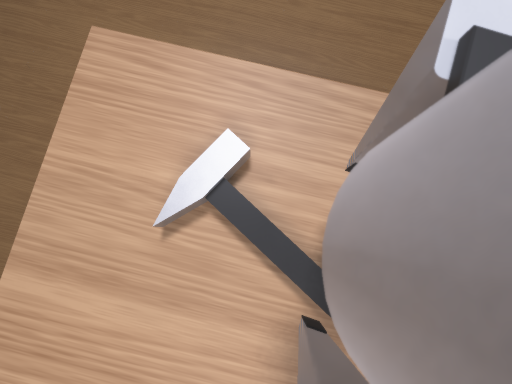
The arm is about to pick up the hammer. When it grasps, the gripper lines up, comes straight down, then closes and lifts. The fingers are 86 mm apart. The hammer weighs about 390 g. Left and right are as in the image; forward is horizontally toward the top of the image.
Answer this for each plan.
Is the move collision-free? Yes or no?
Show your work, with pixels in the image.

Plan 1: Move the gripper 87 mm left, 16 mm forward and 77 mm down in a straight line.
Path of the gripper's tip: (332, 243) to (205, 220)
Height above the table: 76 mm to -2 mm
After 92 mm, a finger hits the hammer at (238, 159).
Answer: No
